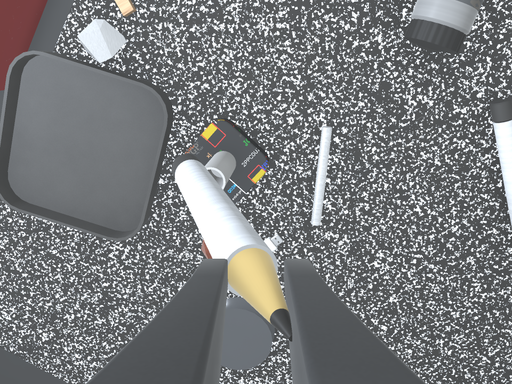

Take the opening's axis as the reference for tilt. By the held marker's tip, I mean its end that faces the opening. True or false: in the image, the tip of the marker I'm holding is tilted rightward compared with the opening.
False
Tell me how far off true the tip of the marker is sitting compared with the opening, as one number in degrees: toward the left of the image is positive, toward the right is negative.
21°
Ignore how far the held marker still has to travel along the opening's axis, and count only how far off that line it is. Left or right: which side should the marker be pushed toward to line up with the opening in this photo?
left
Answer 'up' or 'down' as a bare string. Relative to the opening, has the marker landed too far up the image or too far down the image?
up
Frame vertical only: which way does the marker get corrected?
Toward the bottom
